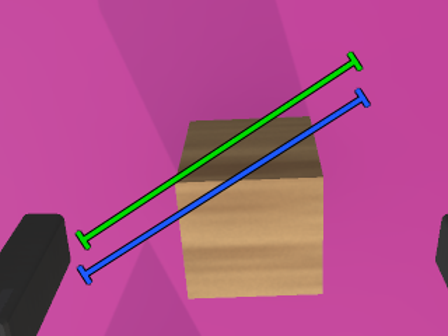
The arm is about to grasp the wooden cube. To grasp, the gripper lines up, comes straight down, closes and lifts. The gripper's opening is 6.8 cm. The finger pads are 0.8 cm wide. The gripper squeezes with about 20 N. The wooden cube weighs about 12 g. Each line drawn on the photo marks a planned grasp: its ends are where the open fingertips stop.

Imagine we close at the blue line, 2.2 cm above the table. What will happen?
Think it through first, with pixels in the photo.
Open fingertips: (84, 274) and (362, 97)
Way in: clear.
The fingers overlap it by 0.5 cm from their tips.
They meet a corner or a slope.
That's too steep for friction to hold.
Answer: It slips out as the fingers close.
